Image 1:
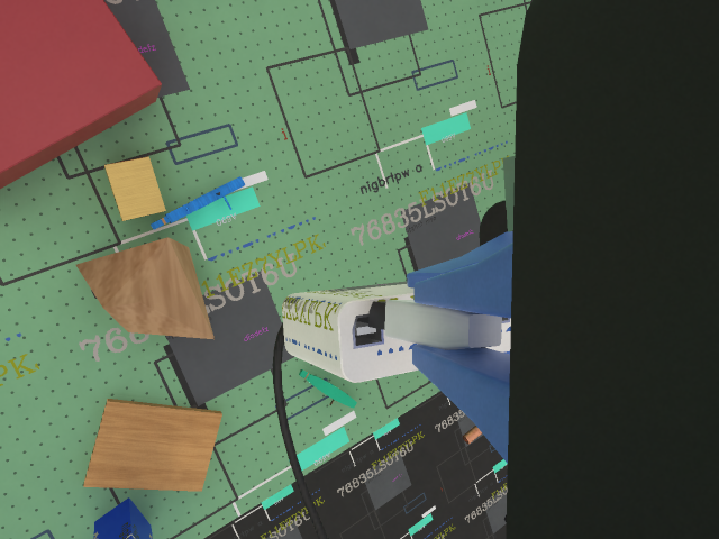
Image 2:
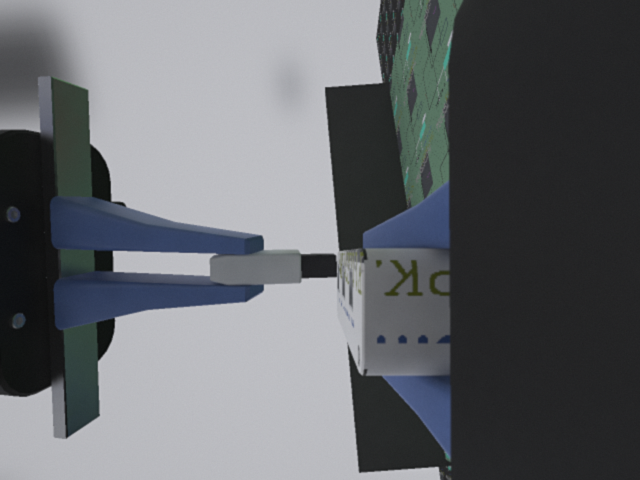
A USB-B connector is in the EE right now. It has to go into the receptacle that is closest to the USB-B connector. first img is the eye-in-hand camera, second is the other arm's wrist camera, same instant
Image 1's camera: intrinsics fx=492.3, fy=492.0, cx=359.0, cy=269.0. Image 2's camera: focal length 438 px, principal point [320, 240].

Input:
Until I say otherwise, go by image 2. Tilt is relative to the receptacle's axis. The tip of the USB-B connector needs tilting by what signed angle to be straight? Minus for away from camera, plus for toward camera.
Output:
+5°
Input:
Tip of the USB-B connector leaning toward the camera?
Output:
No
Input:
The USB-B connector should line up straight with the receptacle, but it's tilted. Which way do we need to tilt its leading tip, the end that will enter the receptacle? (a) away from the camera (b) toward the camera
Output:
b
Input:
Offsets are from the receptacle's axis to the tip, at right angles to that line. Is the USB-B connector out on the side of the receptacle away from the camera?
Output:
No
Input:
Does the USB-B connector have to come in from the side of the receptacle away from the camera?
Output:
No
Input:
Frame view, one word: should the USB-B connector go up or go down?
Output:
down
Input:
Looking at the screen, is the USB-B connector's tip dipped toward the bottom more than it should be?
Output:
No
